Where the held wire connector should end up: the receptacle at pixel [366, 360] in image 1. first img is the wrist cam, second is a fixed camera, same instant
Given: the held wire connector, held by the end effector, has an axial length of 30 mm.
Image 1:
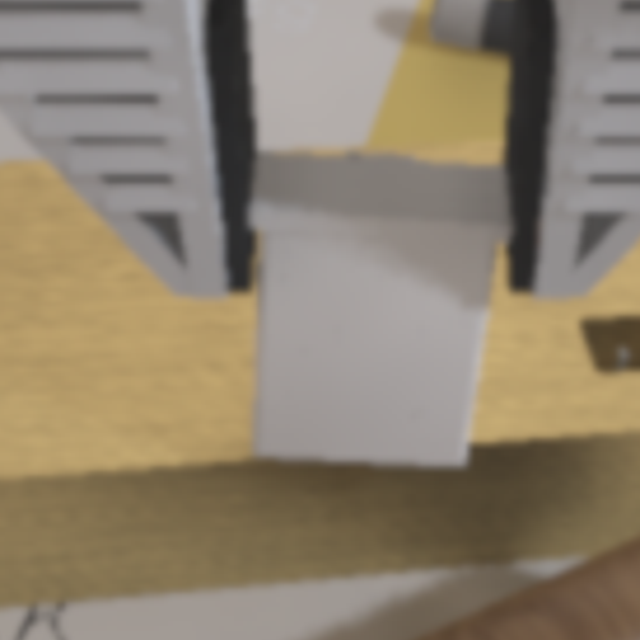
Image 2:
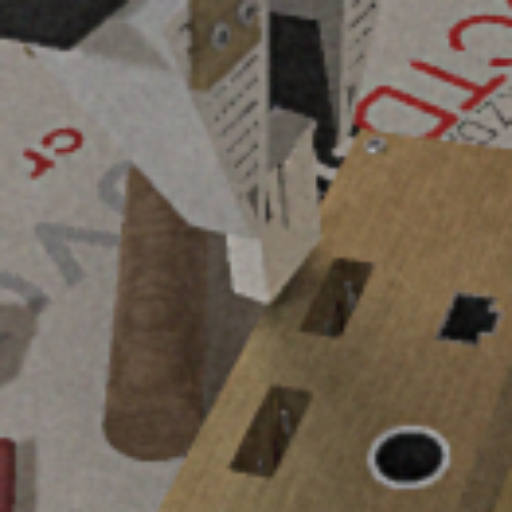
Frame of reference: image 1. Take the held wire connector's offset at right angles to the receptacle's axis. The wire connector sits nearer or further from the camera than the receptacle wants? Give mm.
Nearer, 13 mm.
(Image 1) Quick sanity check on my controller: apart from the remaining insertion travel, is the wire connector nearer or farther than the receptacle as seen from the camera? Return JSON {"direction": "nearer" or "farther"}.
{"direction": "nearer"}
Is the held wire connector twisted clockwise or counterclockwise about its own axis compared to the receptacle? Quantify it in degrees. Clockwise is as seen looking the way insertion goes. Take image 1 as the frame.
9.4° clockwise
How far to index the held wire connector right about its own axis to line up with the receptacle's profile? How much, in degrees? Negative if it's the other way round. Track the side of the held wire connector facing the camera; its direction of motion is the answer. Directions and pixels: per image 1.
9.4
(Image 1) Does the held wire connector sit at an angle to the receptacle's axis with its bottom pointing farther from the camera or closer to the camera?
Closer
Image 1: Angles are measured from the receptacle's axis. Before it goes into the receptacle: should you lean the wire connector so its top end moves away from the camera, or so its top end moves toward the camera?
toward
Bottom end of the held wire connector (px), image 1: (358, 433)
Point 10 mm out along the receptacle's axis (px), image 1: (373, 291)
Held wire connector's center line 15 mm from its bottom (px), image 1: (369, 317)
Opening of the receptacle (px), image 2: (337, 296)
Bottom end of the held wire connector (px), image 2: (278, 264)
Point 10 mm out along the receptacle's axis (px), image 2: (331, 258)
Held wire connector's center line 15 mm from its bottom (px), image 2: (271, 207)
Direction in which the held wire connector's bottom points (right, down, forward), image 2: [0.08, 0.82, 0.56]
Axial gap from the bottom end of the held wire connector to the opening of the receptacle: 0.003 m
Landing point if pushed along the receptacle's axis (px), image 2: (280, 276)
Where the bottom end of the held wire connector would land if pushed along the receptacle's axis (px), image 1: (356, 454)
